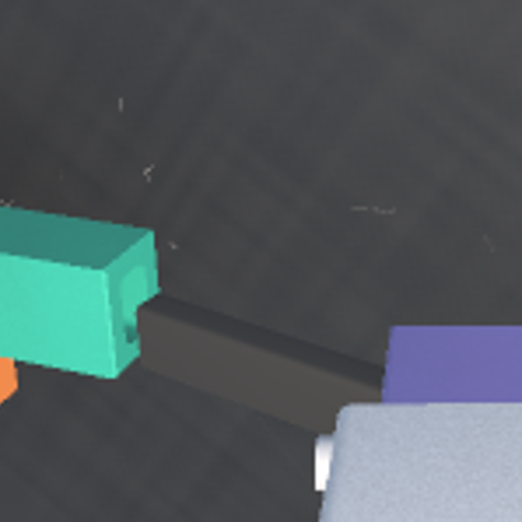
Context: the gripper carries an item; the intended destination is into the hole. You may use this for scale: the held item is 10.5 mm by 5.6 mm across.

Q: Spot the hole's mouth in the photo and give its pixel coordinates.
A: (135, 303)
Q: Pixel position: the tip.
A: (151, 330)
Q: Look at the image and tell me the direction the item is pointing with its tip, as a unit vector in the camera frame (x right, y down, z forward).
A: [-0.88, -0.15, 0.45]
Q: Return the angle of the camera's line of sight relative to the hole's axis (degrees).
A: 59.5
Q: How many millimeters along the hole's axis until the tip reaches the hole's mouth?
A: 5.7 mm
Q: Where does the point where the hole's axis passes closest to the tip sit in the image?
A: (168, 309)
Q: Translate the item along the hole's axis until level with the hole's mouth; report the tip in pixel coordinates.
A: (118, 324)
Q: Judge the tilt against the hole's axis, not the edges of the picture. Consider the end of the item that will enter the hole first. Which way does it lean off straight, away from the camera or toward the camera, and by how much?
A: Away from the camera, 9.6°
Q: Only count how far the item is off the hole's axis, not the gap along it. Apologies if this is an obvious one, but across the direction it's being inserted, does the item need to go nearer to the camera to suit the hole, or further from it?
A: further
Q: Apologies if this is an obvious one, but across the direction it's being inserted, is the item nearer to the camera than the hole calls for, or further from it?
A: nearer
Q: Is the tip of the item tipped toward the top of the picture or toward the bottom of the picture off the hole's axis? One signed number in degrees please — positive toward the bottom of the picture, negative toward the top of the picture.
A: -6.7
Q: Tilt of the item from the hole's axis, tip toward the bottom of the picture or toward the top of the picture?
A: Up
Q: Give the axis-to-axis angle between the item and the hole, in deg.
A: 11.7
